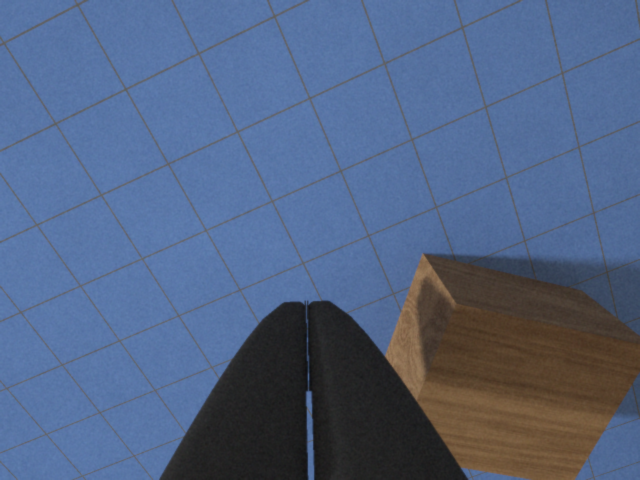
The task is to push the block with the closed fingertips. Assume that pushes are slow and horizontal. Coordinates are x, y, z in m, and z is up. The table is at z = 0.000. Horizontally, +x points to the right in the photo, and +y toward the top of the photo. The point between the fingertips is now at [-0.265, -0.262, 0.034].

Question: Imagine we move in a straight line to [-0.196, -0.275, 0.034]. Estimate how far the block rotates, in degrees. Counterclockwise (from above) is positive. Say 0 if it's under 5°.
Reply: -26

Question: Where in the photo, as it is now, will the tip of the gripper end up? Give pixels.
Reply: [503, 342]

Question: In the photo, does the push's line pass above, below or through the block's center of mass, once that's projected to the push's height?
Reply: Above it

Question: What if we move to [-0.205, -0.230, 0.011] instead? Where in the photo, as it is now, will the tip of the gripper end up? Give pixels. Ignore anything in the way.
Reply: [471, 201]

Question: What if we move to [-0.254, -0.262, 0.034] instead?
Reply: [340, 311]

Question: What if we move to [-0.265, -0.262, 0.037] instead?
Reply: [306, 317]

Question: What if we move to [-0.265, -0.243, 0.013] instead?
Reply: [305, 238]
